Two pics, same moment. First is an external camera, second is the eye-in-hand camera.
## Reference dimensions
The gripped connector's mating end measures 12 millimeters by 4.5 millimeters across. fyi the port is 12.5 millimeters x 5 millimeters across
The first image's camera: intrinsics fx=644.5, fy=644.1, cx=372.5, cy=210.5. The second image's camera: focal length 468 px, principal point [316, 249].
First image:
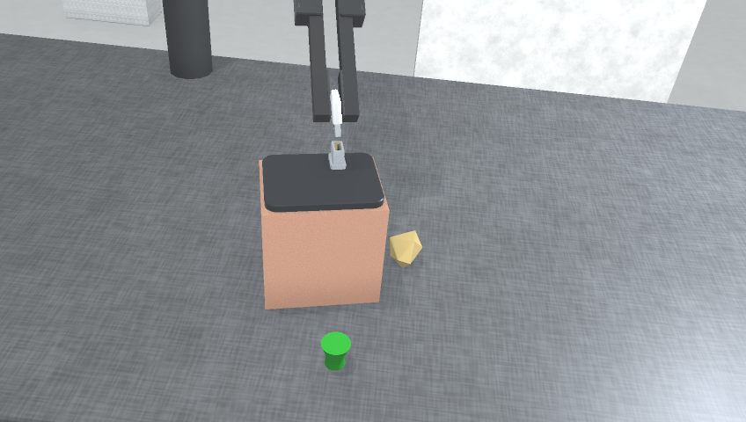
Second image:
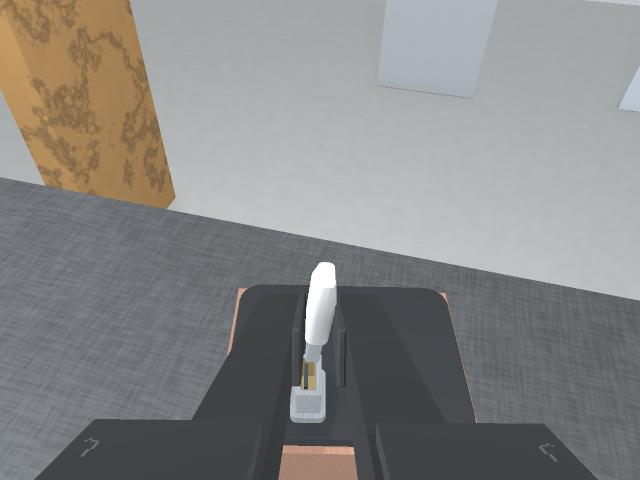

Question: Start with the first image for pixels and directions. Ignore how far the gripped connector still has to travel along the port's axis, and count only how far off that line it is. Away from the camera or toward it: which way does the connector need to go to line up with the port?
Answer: away

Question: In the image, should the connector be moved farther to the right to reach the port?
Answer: Yes

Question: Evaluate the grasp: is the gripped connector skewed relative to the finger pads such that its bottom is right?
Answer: Yes

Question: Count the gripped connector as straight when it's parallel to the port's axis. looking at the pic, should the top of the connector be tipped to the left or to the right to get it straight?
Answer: right

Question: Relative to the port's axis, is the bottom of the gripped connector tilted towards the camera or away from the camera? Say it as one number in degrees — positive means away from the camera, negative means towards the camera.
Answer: 0
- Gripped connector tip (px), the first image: [337, 133]
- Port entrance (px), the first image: [337, 146]
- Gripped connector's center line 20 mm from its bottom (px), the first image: [336, 111]
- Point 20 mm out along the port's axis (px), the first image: [338, 125]
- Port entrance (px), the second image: [308, 373]
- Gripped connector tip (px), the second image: [312, 347]
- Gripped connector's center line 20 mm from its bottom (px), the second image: [319, 311]
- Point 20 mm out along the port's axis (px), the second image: [309, 341]
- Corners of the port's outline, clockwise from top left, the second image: [302, 358], [315, 358], [315, 389], [300, 389]
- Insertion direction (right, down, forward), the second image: [-0.02, 0.72, 0.69]
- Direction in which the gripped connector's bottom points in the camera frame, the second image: [-0.12, 0.70, 0.70]
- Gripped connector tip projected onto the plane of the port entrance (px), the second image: [311, 368]
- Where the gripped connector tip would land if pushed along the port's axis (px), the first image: [336, 147]

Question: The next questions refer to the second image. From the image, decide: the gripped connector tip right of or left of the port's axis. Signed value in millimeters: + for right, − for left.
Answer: +1

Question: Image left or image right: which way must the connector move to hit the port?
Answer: Image left
